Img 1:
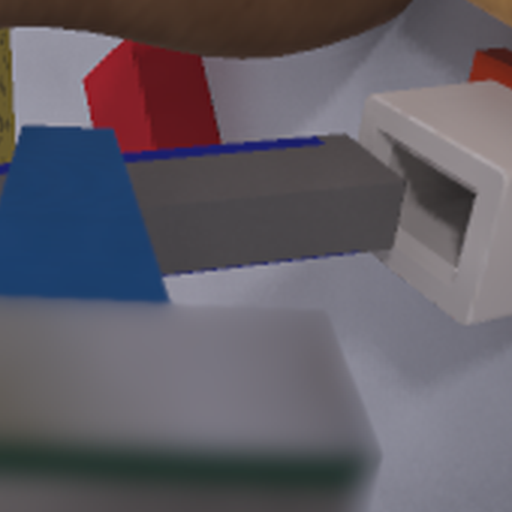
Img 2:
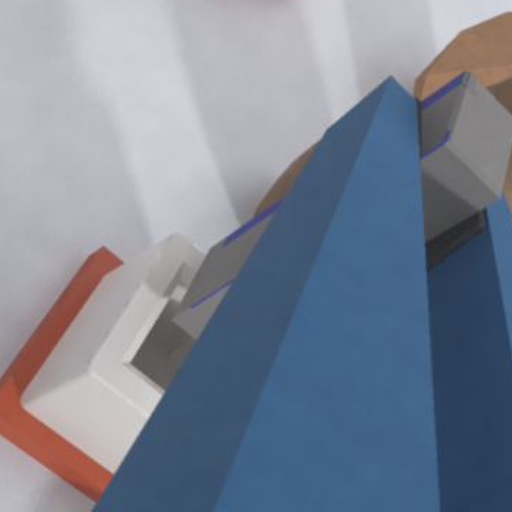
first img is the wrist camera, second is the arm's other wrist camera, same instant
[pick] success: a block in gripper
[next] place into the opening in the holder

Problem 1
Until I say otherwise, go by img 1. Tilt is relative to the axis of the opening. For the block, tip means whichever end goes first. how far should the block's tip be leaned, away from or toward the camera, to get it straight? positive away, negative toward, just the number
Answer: +6°
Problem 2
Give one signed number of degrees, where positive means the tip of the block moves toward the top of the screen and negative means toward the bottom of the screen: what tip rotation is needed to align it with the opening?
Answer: 3
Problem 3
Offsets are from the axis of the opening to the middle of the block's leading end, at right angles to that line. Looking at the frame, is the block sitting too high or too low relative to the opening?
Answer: Too high
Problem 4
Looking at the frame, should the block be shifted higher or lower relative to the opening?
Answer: Lower
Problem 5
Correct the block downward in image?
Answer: Yes
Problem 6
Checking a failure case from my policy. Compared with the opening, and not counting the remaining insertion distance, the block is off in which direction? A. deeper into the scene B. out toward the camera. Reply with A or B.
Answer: A
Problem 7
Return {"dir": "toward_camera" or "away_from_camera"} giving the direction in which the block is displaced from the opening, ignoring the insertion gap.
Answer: {"dir": "away_from_camera"}
